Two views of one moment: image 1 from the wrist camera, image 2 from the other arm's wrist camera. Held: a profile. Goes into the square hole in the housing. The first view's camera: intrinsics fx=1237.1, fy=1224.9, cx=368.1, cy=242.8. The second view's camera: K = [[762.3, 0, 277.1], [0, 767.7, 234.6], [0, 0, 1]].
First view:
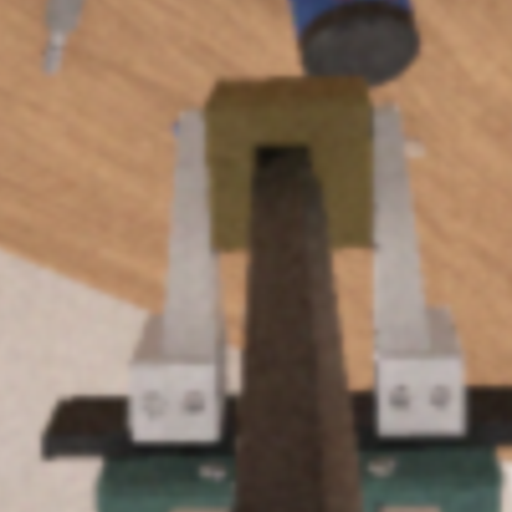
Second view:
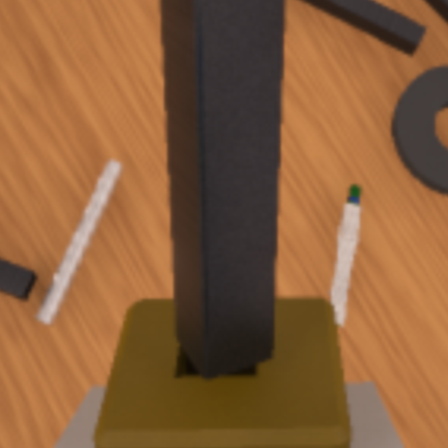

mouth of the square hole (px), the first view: (282, 172)
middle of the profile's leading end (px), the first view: (288, 182)
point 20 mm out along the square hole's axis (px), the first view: (278, 203)
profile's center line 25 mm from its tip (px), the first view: (289, 226)
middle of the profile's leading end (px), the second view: (224, 346)
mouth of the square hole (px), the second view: (217, 350)
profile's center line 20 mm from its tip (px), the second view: (223, 213)
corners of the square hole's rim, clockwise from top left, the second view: (181, 327), (257, 325), (256, 376), (174, 377)
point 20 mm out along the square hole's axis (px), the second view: (209, 219)
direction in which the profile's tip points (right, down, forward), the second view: [-0.03, 0.86, 0.52]
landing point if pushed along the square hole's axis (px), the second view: (224, 357)
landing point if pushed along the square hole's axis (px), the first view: (288, 179)
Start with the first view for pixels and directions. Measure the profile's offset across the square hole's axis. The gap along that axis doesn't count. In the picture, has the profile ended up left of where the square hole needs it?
No
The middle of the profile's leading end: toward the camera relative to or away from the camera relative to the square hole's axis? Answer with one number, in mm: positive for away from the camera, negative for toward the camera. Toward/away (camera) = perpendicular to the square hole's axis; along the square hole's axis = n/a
1
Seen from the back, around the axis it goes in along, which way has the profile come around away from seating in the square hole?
Counterclockwise
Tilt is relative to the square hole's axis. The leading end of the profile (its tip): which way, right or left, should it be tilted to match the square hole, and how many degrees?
Right, 2°
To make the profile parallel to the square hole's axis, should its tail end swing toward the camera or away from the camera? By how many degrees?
1° toward
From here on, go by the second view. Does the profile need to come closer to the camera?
No.
